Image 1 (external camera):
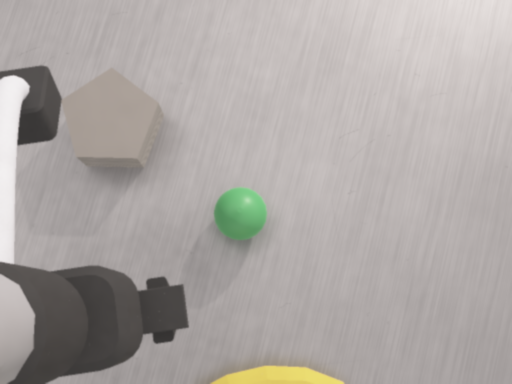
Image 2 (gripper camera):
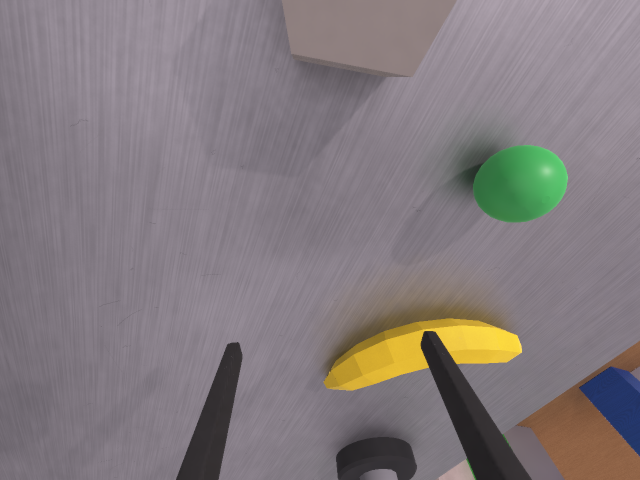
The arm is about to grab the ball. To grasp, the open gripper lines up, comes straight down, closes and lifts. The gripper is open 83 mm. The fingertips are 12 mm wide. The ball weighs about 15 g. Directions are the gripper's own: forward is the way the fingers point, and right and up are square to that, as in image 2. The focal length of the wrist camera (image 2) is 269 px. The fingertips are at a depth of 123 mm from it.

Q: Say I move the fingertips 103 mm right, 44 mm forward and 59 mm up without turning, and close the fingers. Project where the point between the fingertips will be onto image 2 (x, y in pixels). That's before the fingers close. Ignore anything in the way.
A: [530, 180]

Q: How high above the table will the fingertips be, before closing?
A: 12 mm

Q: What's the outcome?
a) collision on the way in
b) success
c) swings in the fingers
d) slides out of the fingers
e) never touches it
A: b

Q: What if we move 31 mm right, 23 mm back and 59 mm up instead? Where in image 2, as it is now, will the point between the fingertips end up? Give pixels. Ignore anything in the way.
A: [457, 268]

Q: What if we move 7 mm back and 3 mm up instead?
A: [334, 352]

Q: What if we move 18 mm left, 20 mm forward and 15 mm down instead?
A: [296, 333]

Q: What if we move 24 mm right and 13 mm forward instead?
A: [378, 319]

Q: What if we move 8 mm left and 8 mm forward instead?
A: [313, 330]

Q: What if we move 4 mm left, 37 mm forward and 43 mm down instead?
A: [320, 339]

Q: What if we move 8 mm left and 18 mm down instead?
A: [316, 368]

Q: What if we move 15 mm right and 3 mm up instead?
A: [365, 336]
